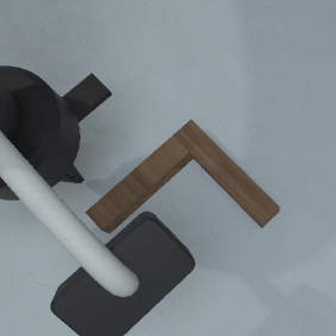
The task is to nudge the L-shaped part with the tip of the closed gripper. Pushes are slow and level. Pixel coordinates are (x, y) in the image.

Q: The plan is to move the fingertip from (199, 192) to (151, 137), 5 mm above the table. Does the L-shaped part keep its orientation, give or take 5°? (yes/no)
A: yes
